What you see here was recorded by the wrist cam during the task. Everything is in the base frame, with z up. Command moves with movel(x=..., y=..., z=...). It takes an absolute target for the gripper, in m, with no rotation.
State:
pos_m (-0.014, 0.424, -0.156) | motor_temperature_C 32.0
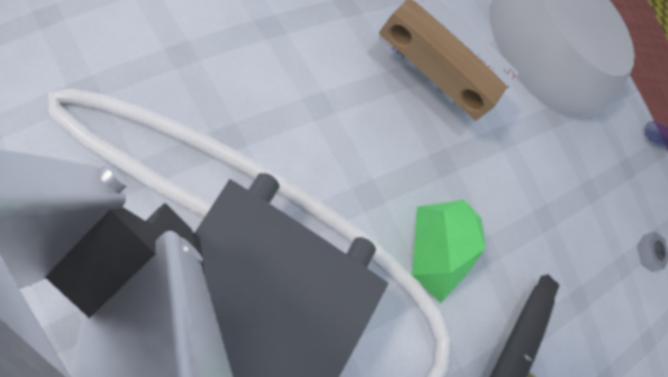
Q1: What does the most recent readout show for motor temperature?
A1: 32.0 C
